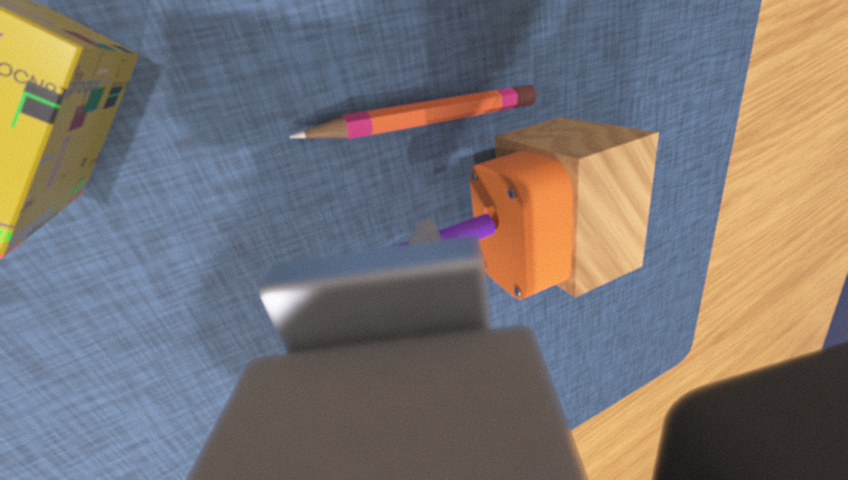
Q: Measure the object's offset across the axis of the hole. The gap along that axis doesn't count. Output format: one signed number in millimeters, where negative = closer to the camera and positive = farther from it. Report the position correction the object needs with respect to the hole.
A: 4.5
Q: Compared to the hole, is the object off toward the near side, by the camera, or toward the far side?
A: Toward the near side, 4.5 mm.
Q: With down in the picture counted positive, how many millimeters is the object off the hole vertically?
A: 2.4 mm
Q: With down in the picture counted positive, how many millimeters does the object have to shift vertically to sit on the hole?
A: -2.4 mm
